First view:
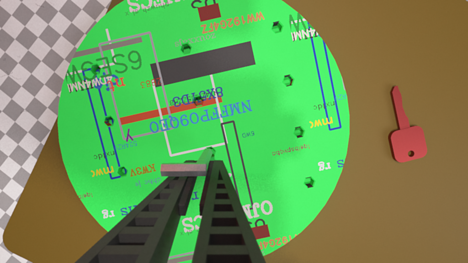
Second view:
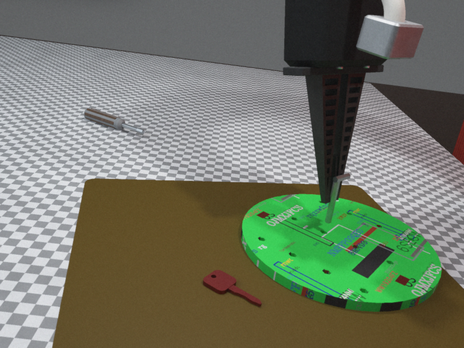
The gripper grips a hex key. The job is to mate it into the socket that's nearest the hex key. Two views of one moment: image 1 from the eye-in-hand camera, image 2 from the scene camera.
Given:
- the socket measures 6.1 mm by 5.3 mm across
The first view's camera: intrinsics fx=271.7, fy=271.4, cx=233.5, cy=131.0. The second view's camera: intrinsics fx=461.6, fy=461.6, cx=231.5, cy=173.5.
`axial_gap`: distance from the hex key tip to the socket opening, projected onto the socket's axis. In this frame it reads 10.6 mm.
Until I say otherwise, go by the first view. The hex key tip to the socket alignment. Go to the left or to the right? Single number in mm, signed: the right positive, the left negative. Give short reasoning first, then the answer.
Tip at (207, 152), socket at (209, 152)
Gap along the axis ≈ 10.6 mm
Pushed straight in, it lands at (209, 149)
Its miss has a component of 0.5 px to the left
Scale that way ≈ 1.69 px/mm
Offset = 0.5 / 1.69 = 0.3 mm
=> 0.3
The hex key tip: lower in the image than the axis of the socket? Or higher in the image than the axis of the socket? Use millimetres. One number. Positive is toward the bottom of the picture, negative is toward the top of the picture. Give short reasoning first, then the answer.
Tip at (207, 152), socket at (209, 152)
Gap along the axis ≈ 10.6 mm
Pushed straight in, it lands at (209, 149)
Its miss has a component of 2.2 px toward the top of the picture
Scale that way ≈ 1.68 px/mm
Offset = 2.2 / 1.68 = 1.3 mm
=> -1.3
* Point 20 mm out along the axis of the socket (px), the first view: (206, 158)
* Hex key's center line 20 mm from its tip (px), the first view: (204, 159)
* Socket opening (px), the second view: (324, 231)
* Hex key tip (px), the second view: (327, 222)
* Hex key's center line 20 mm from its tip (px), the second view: (332, 202)
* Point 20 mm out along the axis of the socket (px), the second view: (328, 212)
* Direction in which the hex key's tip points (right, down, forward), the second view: [-0.11, 0.91, 0.40]
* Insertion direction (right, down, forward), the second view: [-0.12, 0.91, 0.40]
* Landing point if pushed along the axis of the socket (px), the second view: (325, 232)
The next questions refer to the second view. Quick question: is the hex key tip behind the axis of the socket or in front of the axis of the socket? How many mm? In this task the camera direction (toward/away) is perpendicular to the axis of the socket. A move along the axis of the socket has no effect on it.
0.5 mm in front
